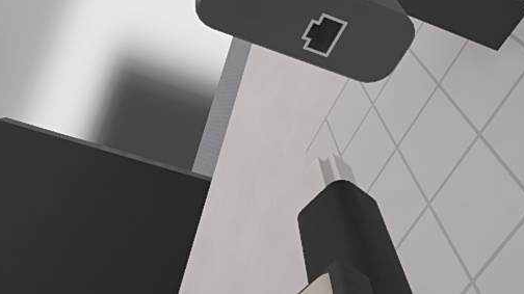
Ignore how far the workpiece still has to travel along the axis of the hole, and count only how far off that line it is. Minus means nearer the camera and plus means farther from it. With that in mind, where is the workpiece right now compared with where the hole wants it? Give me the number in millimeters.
+12.9 mm
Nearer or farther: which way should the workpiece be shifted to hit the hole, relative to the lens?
Nearer
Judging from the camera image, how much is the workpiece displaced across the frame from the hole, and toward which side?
12.1 mm toward the left
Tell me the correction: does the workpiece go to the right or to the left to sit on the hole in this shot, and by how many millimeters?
To the right, 12.1 millimeters
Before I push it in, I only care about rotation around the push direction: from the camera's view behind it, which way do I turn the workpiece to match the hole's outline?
Counterclockwise
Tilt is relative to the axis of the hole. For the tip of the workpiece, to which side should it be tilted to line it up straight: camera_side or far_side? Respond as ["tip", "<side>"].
["tip", "camera_side"]
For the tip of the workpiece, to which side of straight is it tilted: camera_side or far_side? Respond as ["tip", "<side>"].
["tip", "far_side"]
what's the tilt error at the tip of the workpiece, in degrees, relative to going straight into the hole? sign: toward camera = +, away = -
-9°
